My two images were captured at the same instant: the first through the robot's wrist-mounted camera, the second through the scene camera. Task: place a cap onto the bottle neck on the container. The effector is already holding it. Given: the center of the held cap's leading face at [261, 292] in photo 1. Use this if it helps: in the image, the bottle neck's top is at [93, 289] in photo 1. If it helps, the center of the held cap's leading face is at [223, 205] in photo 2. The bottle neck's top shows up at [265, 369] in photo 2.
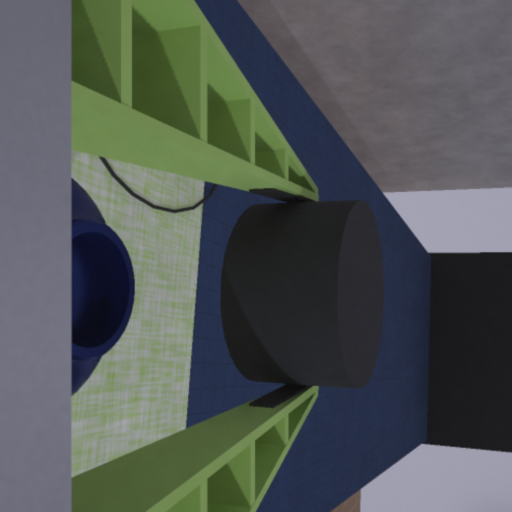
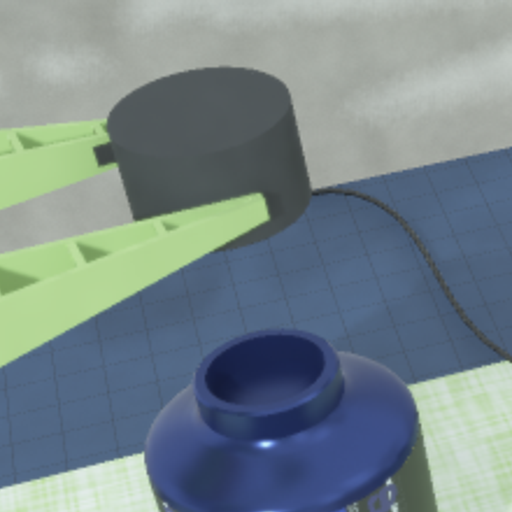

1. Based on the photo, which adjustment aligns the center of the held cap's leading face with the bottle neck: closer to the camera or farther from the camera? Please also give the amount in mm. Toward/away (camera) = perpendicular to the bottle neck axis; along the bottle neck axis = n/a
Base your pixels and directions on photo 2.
Closer, 0.1 mm
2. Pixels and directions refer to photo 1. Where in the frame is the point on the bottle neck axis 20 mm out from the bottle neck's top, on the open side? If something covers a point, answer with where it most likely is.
[146, 290]
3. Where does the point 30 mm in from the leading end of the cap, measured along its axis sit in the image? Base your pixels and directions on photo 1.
[360, 293]
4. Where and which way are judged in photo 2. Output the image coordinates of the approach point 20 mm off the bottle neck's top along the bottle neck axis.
[251, 316]
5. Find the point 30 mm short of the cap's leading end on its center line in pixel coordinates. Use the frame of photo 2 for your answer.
[199, 113]
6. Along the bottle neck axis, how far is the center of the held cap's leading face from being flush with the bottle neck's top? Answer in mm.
59.3 mm
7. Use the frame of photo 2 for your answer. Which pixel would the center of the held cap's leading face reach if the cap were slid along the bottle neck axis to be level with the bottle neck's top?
[266, 368]
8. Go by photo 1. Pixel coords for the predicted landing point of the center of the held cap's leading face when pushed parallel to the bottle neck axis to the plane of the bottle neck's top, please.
[94, 289]
